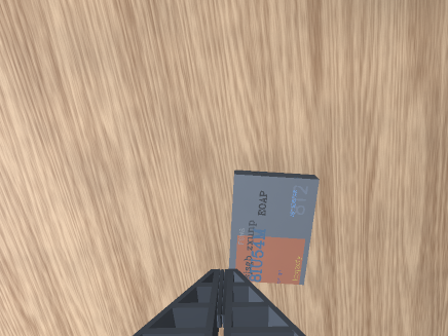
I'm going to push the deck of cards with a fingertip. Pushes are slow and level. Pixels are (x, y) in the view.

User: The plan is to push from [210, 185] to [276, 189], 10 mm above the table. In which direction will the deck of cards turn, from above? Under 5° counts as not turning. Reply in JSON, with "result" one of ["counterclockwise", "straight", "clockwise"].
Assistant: {"result": "clockwise"}

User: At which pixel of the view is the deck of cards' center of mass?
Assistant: [270, 229]

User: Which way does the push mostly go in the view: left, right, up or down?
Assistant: right
